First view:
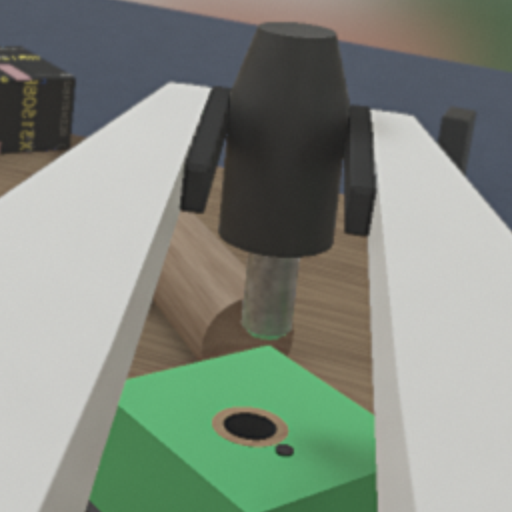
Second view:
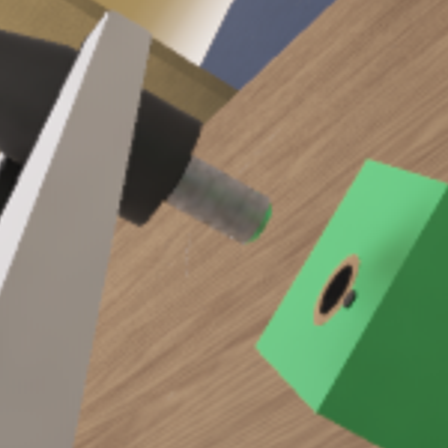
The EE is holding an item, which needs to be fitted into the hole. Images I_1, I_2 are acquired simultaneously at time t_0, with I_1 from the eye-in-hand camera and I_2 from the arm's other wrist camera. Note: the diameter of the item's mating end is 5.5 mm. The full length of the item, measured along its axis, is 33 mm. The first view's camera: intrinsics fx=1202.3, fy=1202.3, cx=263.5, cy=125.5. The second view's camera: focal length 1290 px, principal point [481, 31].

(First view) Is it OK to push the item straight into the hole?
No. Move the item 2.5 mm to the near side. Then push it straight in.
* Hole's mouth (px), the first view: [250, 426]
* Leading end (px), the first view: [266, 331]
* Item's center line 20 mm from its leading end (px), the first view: [284, 154]
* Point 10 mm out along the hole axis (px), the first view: [261, 342]
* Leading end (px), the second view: [262, 224]
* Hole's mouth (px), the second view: [336, 289]
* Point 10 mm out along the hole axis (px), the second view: [256, 243]
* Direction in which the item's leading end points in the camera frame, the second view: [0.80, 0.52, 0.30]
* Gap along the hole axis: 10.1 mm
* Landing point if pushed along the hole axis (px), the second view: [341, 271]
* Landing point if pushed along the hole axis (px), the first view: [254, 415]
